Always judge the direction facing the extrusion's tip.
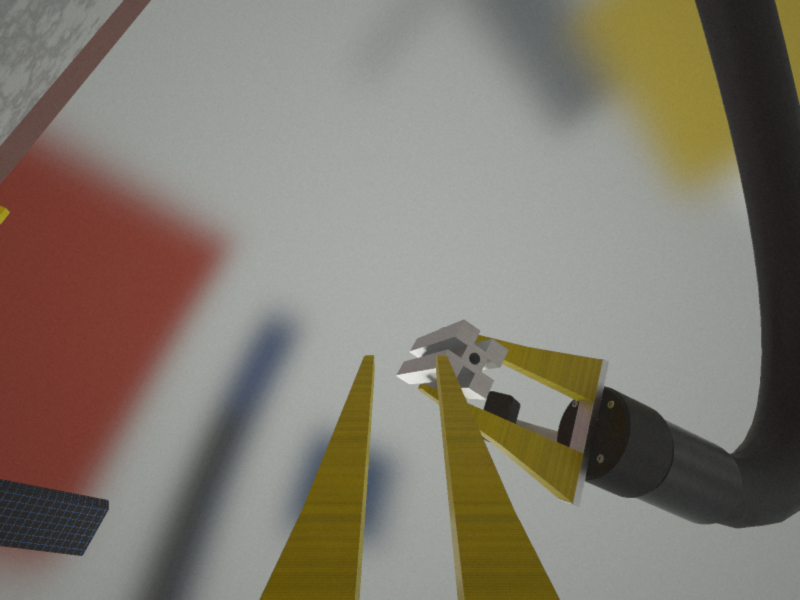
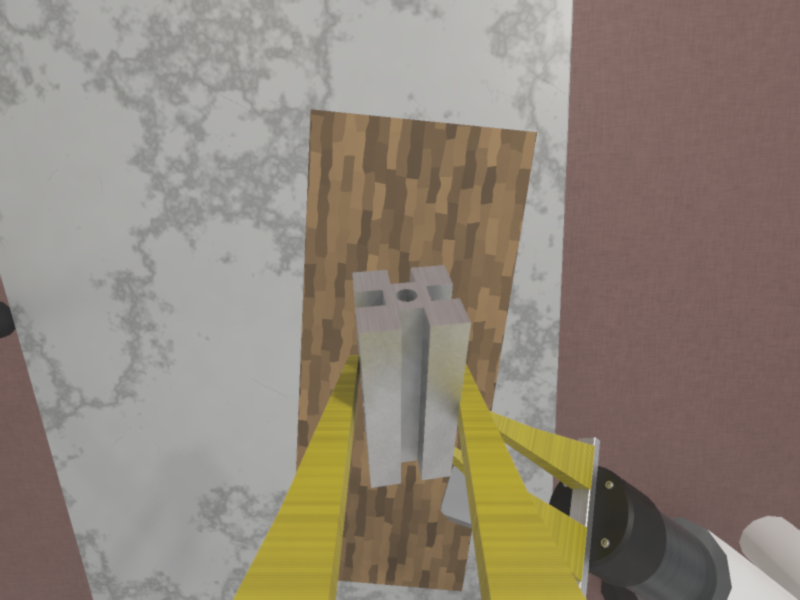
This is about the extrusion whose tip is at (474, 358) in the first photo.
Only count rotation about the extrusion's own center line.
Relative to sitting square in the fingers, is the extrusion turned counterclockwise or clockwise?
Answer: Clockwise
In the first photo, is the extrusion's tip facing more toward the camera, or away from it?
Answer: Toward
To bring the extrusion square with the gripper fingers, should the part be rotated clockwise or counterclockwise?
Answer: Counterclockwise
